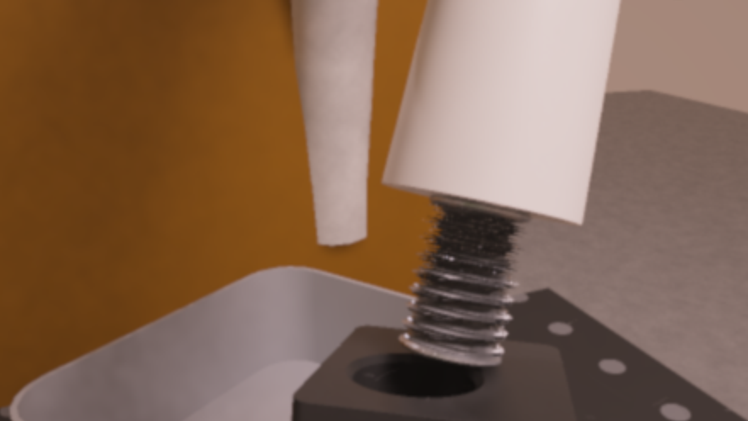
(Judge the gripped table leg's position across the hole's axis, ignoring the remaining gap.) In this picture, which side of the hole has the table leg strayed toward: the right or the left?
It has strayed toward the right.
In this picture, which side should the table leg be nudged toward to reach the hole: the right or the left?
It should be nudged toward the left.
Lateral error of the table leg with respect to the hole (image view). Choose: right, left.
Right
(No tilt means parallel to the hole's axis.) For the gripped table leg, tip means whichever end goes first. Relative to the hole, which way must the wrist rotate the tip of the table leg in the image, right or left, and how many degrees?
Right, 7 degrees
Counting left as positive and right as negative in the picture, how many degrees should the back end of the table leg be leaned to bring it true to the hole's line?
7°
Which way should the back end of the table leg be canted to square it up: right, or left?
It should be canted left.
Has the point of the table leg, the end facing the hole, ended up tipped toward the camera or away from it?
Toward the camera
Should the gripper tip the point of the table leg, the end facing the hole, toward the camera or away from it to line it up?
Away from it
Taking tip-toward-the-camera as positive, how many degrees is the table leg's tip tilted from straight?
6 degrees
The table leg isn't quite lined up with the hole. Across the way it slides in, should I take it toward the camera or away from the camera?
toward
